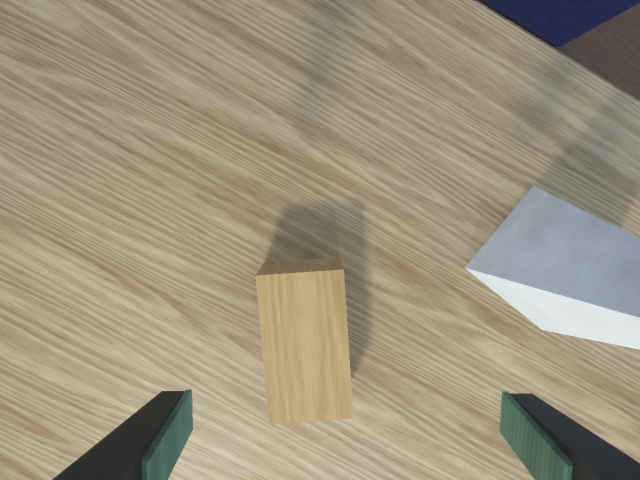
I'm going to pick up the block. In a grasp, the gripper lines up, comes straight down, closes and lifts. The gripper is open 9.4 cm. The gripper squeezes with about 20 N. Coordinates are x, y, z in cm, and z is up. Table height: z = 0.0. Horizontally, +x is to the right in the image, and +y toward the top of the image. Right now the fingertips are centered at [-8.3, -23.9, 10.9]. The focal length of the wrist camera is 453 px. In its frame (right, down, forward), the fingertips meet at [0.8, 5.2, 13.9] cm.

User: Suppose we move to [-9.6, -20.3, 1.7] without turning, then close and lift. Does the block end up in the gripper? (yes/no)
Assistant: no

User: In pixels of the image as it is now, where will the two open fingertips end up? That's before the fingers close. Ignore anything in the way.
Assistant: [213, 248] and [402, 250]

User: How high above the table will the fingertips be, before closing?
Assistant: 1.7 cm
